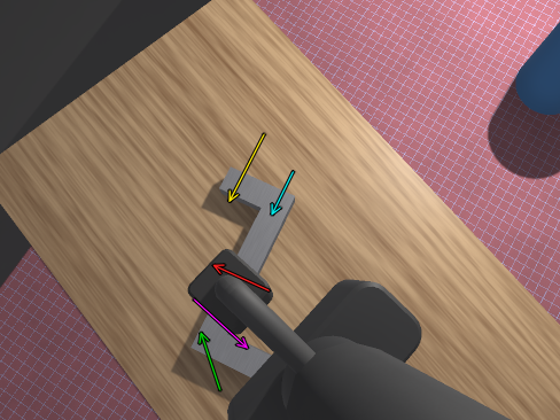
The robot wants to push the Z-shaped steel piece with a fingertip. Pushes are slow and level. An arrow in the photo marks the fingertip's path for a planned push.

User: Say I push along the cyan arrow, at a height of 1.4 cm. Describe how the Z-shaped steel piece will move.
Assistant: It slides along with almost no turn.
